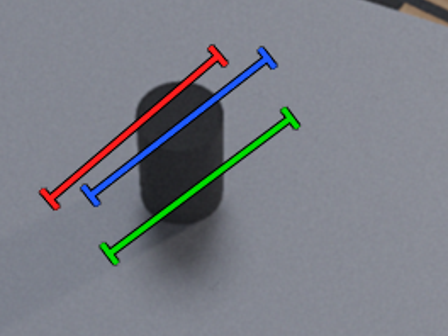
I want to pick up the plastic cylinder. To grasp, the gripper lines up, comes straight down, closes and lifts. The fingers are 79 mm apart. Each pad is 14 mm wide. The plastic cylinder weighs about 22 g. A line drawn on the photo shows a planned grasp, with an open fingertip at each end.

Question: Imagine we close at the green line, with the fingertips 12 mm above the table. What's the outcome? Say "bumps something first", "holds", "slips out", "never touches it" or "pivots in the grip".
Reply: holds
